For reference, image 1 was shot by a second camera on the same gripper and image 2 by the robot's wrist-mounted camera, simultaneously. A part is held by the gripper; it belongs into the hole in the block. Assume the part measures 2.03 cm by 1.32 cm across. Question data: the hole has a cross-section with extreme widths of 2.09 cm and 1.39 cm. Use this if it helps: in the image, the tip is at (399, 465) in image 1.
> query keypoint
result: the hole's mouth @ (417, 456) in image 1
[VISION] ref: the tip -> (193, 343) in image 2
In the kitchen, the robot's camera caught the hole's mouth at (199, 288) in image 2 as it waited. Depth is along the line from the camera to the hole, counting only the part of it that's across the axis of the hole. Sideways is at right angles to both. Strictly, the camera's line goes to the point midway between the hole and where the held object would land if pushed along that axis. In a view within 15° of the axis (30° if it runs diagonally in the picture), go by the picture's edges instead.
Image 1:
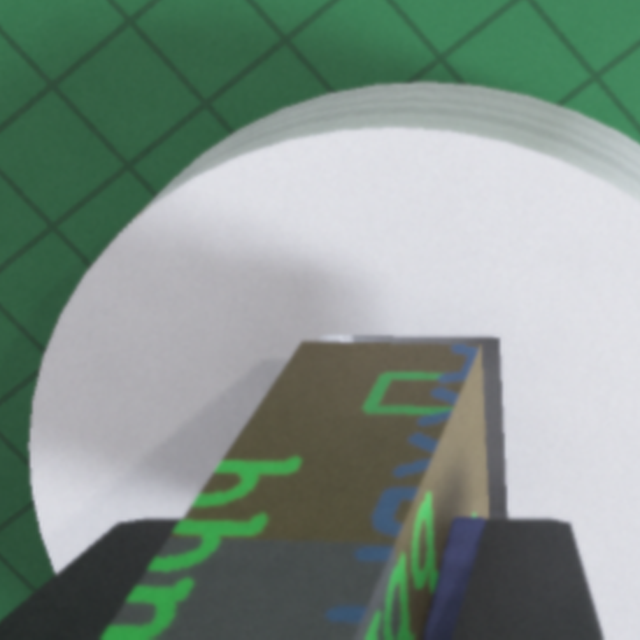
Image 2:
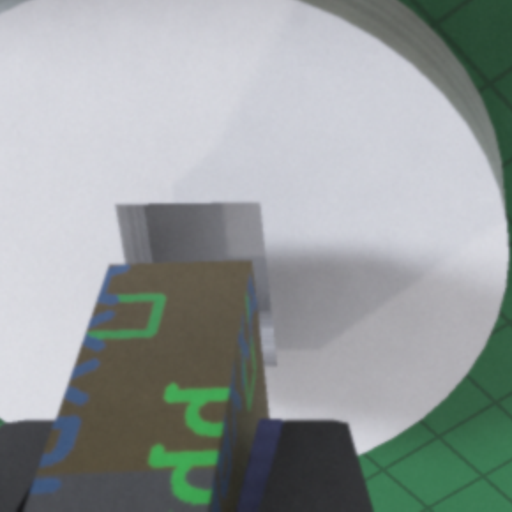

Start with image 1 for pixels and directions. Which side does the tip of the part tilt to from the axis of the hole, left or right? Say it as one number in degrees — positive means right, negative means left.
2
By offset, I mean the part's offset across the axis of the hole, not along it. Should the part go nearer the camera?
No
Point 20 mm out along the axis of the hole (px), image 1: (350, 625)
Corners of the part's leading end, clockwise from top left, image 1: (302, 339), (481, 344), (492, 585), (321, 580)
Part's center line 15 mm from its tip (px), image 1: (340, 591)
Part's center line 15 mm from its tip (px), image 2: (165, 467)
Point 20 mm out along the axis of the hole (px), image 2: (156, 444)
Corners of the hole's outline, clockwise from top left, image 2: (114, 203), (260, 201), (277, 366), (142, 368)
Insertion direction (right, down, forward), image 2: [-0.02, -0.46, 0.89]
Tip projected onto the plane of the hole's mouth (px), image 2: (202, 307)
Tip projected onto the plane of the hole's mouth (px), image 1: (414, 428)
